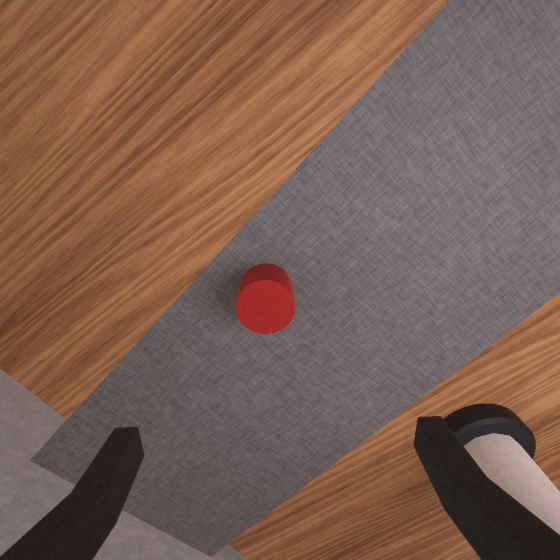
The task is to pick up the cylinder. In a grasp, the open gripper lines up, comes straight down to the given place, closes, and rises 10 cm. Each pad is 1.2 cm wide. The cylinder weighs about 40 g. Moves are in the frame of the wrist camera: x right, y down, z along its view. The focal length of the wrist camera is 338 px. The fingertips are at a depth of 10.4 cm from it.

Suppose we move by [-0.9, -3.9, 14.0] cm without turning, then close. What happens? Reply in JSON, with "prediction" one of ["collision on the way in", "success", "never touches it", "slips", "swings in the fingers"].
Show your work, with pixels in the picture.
Open fingertips: [208, 294] and [324, 291]
Their height above the table: 1.8 cm
Way in: clear.
The fingers overlap it by 1.7 cm from their tips.
Width at the pads: 3.9 cm
Once gripped, the pads press on it head-on.
Weight: about 40 g
Center of mass: [265, 297], 0.3 cm horizontally from the middle of where it's gripped
The pads can hold that.
Answer: {"prediction": "success"}

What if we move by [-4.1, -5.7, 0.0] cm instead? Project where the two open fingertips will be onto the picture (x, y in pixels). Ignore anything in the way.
[7, 253] and [282, 245]

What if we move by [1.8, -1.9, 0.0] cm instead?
[199, 379] and [472, 370]
